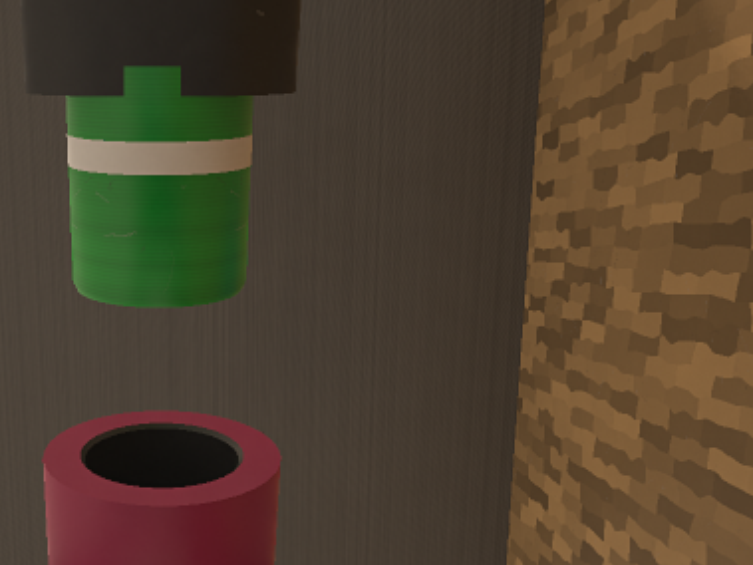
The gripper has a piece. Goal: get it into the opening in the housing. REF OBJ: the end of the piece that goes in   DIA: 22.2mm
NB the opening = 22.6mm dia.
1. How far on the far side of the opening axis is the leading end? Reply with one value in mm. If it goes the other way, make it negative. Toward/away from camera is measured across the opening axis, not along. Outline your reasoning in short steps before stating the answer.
Leading end at [159, 286], opening at [161, 452]
Gap along the axis ≈ 26.3 mm
Pushed straight in, it lands at [159, 472]
Its miss has a component of 19.2 px closer to the camera
Scale that way ≈ 2.84 px/mm
Offset = 19.2 / 2.84 = 6.8 mm
Answer: -6.8
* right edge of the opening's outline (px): [238, 453]
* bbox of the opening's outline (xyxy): [84, 424, 238, 485]
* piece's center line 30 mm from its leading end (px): [159, 29]
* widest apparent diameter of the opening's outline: 153 px
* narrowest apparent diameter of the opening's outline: 61 px
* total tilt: 0 degrees
